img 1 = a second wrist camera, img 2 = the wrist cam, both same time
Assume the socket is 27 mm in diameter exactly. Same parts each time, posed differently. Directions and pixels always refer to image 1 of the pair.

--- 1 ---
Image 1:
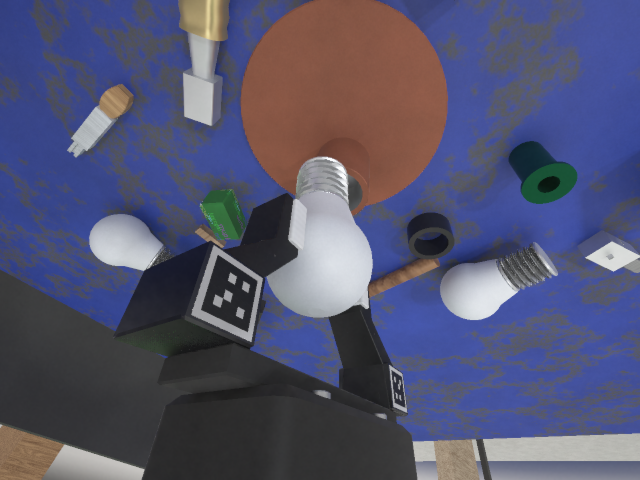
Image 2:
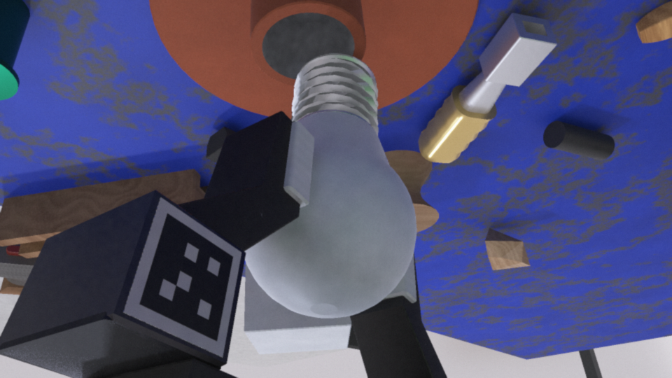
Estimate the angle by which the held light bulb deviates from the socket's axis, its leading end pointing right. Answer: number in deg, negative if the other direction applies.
-7.2
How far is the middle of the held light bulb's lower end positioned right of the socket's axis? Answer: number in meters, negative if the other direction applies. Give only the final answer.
-0.0097
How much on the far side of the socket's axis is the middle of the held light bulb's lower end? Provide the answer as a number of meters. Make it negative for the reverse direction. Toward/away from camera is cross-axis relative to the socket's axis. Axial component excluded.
-0.0112
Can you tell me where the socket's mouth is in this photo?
(337, 194)
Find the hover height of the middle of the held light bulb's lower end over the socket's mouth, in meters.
0.0033 m

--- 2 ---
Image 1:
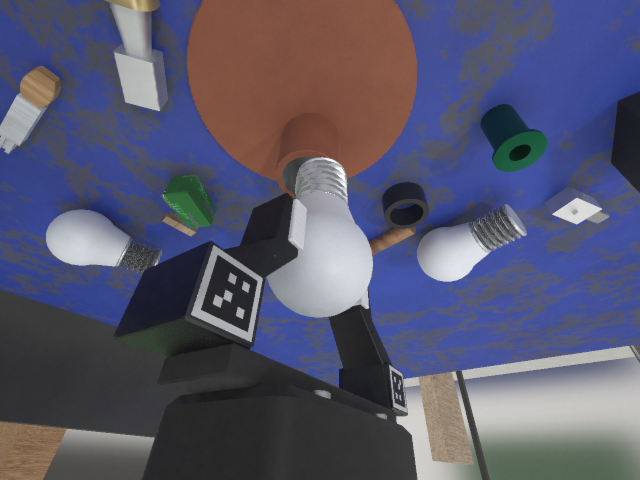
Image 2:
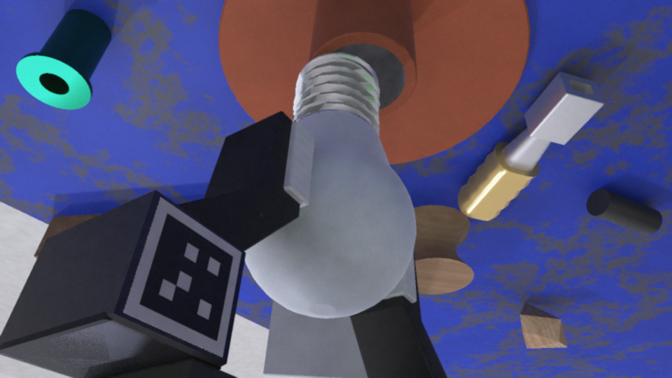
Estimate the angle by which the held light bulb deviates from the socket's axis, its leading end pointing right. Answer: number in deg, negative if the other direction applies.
0.0
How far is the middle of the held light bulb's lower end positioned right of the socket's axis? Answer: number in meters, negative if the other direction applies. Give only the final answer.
0.0070
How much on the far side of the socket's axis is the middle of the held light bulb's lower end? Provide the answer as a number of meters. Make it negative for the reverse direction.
-0.0021
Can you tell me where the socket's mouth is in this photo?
(307, 178)
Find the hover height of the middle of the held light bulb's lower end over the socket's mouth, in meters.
0.0001 m

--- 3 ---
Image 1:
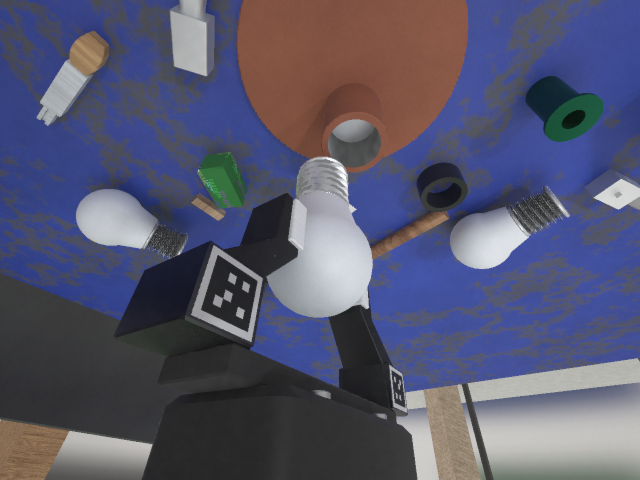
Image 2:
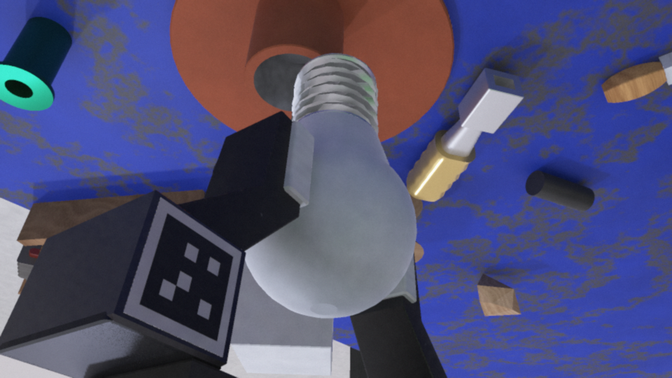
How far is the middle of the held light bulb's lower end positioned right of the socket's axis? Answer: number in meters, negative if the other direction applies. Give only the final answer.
-0.0160
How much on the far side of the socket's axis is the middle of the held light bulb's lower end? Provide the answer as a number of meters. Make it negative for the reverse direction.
0.0104
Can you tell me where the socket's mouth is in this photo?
(354, 145)
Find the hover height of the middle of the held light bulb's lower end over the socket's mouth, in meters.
0.0115 m
